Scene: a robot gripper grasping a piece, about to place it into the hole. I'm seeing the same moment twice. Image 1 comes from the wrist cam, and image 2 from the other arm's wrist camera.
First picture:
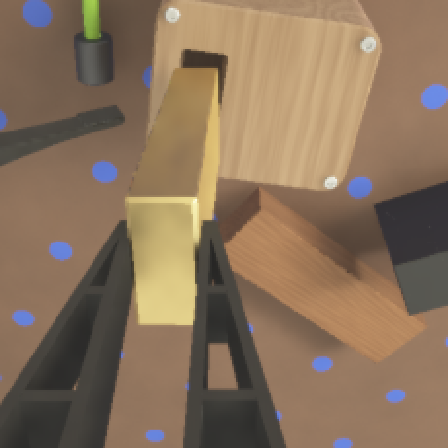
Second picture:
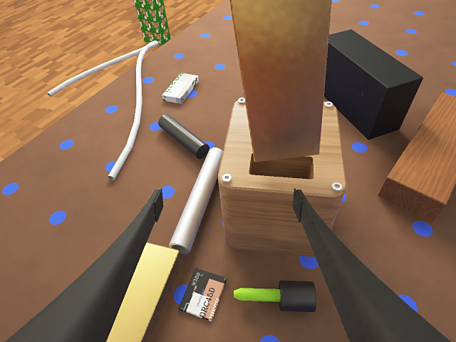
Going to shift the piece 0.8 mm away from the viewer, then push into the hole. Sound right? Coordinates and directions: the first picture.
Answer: No. That move goes the wrong way. Swing the piece's rear end 2.0 deg to the right and 6.1 deg away from the viewer, pivoting on its tip. Twist it 9.0 deg clockwise, as seen from its rear end. Move the piece 0.8 mm toward the viewer. Then guide it straight in.
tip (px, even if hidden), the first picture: (197, 113)
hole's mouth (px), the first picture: (199, 96)
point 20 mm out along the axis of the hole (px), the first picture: (197, 120)
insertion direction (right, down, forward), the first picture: [0.00, -0.56, 0.83]
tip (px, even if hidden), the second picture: (284, 149)
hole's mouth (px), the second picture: (281, 165)
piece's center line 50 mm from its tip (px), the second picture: (281, 62)
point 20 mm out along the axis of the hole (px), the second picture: (284, 138)
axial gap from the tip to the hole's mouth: 12.6 mm
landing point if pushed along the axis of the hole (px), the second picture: (282, 165)
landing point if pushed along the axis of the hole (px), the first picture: (199, 98)
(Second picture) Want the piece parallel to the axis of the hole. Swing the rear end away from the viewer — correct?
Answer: yes
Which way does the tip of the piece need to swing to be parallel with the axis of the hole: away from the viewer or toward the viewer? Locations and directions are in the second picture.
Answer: toward
